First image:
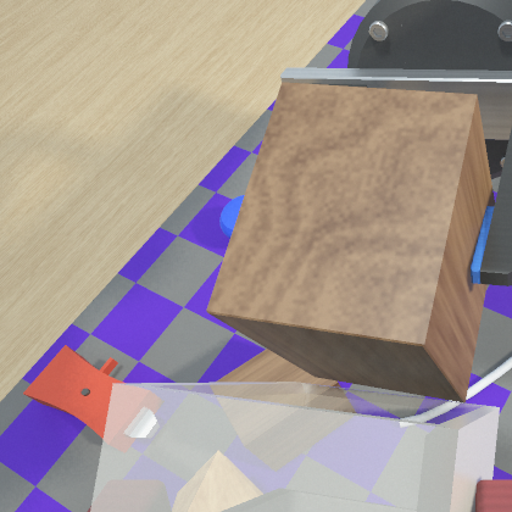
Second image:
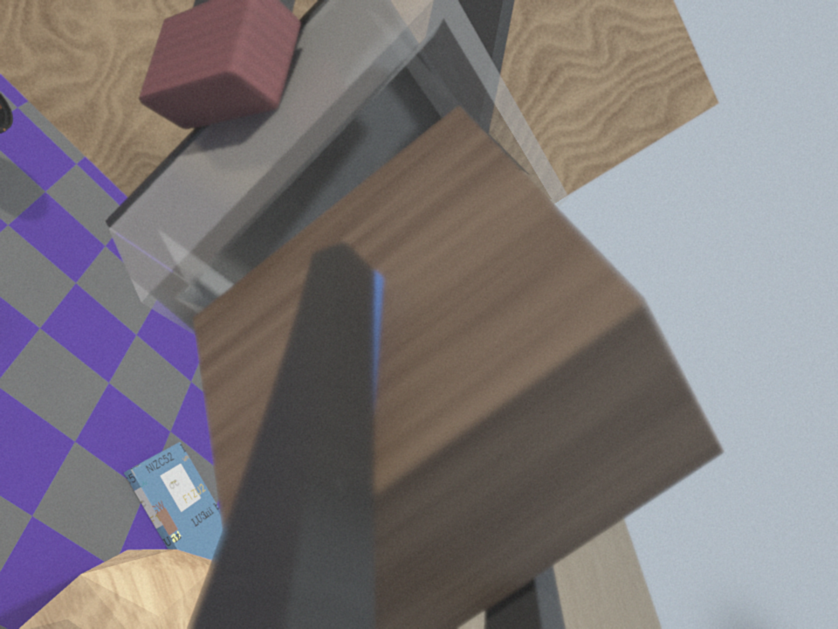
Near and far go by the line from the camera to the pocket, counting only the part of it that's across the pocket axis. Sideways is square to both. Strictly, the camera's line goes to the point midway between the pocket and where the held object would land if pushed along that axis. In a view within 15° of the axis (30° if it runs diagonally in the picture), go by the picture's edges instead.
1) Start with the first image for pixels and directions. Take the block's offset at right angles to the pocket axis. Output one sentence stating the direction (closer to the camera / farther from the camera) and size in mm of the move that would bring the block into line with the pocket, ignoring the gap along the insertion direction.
Move it 5 mm closer to the camera.

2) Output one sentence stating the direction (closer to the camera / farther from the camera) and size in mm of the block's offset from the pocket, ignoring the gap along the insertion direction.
The block is 5 mm farther from the camera.

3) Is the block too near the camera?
No

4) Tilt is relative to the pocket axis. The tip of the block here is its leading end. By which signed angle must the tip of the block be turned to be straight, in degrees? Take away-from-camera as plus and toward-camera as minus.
+10°

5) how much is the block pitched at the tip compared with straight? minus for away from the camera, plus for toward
+10°

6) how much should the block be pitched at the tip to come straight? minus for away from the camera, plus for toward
-10°

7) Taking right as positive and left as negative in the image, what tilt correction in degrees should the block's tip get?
6°
